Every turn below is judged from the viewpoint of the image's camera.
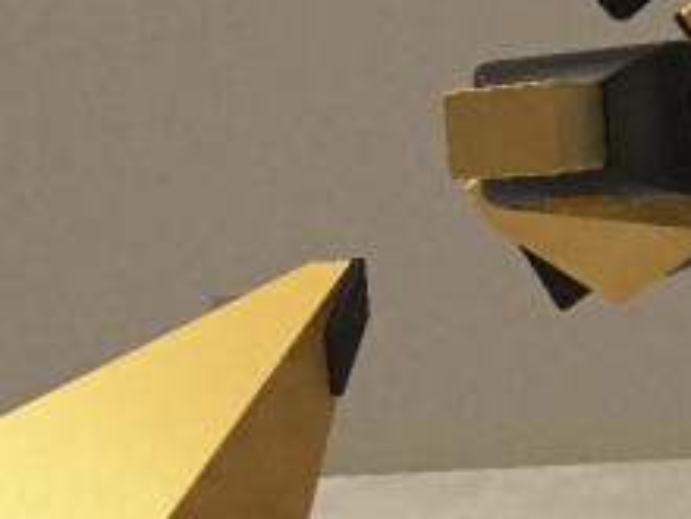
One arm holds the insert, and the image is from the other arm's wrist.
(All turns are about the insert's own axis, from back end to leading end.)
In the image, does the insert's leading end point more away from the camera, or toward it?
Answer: toward
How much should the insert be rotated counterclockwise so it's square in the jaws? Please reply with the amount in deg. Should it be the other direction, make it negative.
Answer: 31.2
